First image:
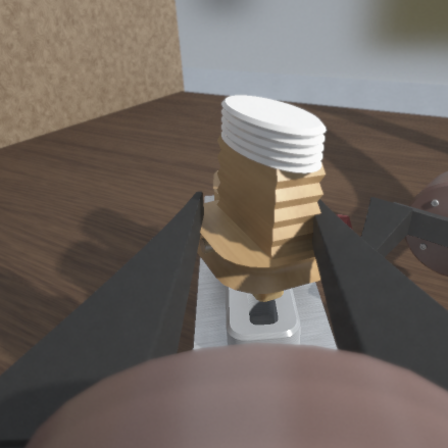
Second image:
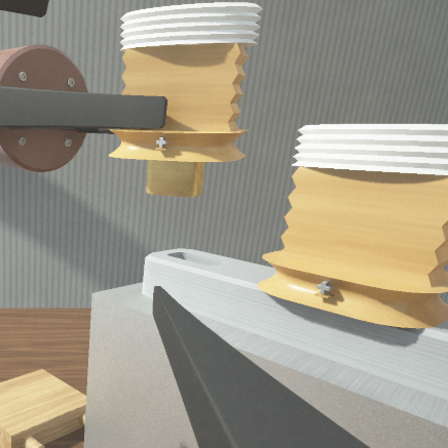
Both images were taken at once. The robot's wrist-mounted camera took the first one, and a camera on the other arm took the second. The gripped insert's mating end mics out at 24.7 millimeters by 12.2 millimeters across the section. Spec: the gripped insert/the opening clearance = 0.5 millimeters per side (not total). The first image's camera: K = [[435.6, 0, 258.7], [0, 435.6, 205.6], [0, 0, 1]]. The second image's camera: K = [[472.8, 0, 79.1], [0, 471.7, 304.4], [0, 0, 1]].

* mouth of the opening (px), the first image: (262, 306)
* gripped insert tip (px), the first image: (258, 283)
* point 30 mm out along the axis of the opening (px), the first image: (260, 253)
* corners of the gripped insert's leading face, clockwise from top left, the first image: (234, 272), (258, 266), (285, 296), (259, 303)
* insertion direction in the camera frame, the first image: [0.03, 0.89, 0.45]
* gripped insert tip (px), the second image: (173, 193)
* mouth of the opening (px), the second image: (195, 258)
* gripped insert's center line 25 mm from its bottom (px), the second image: (178, 136)
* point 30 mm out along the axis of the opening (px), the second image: (204, 189)
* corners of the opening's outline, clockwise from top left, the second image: (163, 254), (181, 251), (228, 262), (211, 266)
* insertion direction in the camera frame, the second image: [-0.04, 0.95, 0.32]
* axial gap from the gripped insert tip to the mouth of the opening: 26 mm
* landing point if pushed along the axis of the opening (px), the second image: (167, 250)
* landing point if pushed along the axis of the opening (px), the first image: (260, 332)
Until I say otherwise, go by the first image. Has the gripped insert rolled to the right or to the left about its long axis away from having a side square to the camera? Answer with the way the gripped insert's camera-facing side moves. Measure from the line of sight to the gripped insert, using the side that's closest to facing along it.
right
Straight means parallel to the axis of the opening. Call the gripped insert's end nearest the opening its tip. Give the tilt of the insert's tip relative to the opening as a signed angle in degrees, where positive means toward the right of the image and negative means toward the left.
-4°
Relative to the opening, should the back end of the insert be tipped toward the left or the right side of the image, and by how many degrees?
Toward the left side, 4 degrees
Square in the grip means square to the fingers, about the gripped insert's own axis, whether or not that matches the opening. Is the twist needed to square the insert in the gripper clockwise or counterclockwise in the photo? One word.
clockwise
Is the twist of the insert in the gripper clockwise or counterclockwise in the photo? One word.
counterclockwise
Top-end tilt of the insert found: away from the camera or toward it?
The top end is tilted 2° away from the camera.
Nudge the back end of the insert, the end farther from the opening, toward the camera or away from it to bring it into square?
Toward the camera
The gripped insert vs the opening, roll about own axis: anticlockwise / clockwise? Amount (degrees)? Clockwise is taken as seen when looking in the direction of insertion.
anticlockwise, 23°
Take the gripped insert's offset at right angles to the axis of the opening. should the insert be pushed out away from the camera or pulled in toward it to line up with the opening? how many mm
pushed out away from the camera, 18 mm
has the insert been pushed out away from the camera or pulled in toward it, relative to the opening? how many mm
pulled in toward the camera, 18 mm
